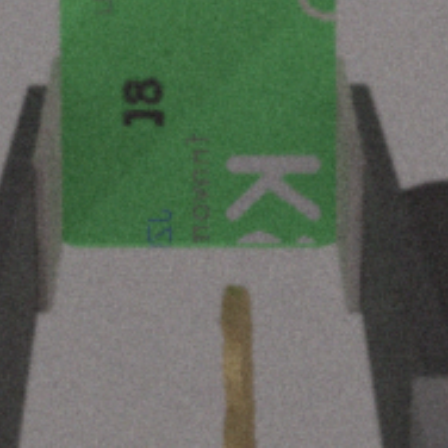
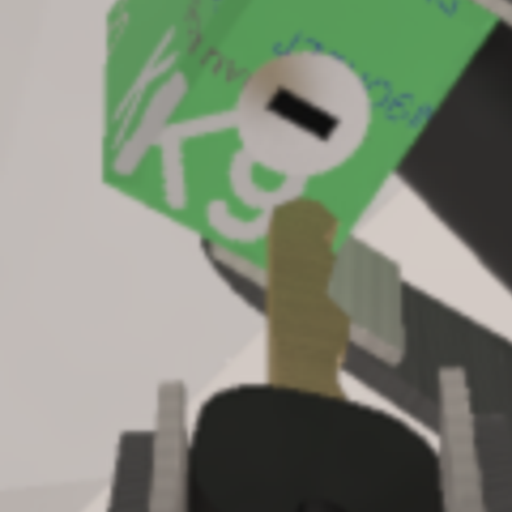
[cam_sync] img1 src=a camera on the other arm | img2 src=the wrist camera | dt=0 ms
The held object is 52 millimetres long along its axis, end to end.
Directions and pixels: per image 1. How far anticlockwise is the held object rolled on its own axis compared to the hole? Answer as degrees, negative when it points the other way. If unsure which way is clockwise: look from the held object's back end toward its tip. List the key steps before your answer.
Across its tip, its midline runs from (224, 288) to (243, 292)
Matched to the hole, that would run from (224, 290) to (243, 290)
So it's rolled about 19° anticlockwise
So: 19

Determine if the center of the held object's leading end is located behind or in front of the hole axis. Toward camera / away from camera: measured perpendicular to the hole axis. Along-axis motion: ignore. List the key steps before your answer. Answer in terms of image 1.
Image 1: tip at (234, 290), hole at (202, 205)
Image 2: tip at (306, 211), hole at (303, 113)
Let g be the gap along the axis, d the offset away from image 1's camera, and s the offset to the right in image 1
s ≈ 4.2 mm
In image 1 it looks 10.2 mm out along the axis: 0.86 g - 0.5 d + 0.01 s = 10.2
In image 2 it looks -1.2 mm across the axis (right is positive): -0.76 d - 0.65 s = -1.2
Solving: g = 10.6 mm, d = -2.0 mm
So: In front
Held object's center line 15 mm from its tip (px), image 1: (237, 393)
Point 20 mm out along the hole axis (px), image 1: (203, 347)
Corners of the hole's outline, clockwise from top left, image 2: (279, 85), (341, 119), (325, 142), (264, 108)
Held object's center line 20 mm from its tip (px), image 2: (310, 328)
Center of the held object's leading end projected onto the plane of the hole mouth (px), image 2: (297, 158)
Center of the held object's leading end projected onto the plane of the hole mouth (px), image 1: (233, 213)
